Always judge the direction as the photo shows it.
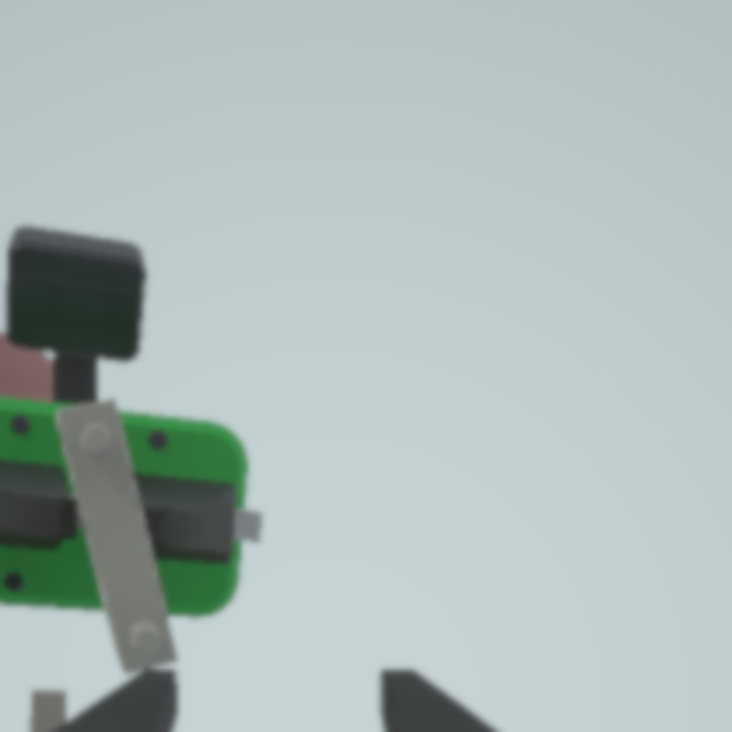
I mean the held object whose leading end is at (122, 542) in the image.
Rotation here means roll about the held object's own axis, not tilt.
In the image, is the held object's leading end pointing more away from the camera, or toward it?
toward
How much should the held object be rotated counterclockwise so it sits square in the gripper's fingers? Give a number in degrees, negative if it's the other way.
-17
